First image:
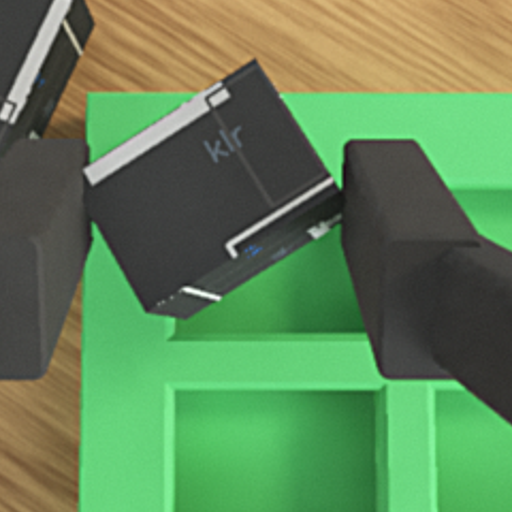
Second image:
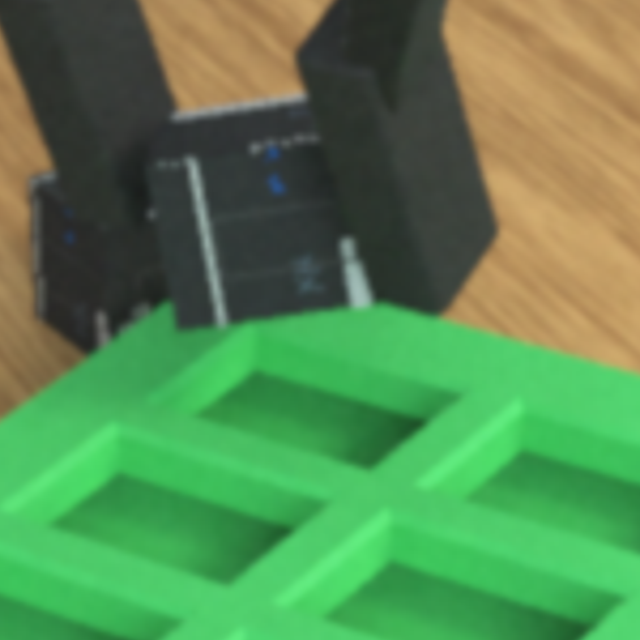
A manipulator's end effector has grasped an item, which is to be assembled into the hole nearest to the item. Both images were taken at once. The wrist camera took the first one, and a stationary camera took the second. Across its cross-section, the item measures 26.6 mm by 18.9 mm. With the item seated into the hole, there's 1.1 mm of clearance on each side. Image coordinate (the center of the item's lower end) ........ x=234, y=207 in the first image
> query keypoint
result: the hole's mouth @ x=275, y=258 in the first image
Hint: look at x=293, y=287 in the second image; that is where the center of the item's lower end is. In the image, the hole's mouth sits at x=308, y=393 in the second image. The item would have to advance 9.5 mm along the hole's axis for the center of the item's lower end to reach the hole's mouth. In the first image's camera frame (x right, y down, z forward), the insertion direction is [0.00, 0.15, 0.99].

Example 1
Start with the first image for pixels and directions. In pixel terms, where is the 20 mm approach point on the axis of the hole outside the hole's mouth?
x=281, y=248

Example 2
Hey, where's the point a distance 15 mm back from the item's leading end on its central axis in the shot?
x=210, y=190

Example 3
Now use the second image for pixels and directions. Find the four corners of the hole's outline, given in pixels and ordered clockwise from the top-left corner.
x=154, y=399, x=254, y=325, x=464, y=386, x=367, y=465

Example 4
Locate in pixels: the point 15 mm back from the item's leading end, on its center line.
x=272, y=168

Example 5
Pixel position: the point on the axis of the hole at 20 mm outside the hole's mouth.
x=306, y=240

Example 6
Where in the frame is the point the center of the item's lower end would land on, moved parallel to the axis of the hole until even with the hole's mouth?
x=295, y=358

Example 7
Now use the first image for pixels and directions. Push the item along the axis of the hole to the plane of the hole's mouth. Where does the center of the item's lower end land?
x=234, y=214

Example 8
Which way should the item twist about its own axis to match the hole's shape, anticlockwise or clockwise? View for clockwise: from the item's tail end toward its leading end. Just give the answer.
clockwise

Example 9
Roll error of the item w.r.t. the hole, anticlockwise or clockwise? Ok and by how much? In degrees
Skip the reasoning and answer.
31.2° anticlockwise

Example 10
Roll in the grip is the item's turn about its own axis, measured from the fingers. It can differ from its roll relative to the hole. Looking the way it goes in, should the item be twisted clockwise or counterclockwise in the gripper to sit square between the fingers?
It should be twisted clockwise in the gripper.

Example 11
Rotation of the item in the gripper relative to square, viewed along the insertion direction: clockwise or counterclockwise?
Counterclockwise

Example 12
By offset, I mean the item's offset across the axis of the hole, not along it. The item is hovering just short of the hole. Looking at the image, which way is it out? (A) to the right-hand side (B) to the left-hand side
B

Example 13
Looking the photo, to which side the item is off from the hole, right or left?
Left

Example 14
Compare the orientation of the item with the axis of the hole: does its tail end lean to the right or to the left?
left

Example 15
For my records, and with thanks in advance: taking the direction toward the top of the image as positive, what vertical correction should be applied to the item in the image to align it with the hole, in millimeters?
-6.3 mm

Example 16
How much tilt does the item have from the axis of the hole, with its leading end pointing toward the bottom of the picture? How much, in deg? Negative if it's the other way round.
1.7

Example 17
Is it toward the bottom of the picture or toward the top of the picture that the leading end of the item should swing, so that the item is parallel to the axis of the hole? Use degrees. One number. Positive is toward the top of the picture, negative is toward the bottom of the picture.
1.7

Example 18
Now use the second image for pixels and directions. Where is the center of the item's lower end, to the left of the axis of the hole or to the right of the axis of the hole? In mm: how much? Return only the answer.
1.5 mm left

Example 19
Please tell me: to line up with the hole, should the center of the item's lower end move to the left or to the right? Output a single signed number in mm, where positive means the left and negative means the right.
-1.5
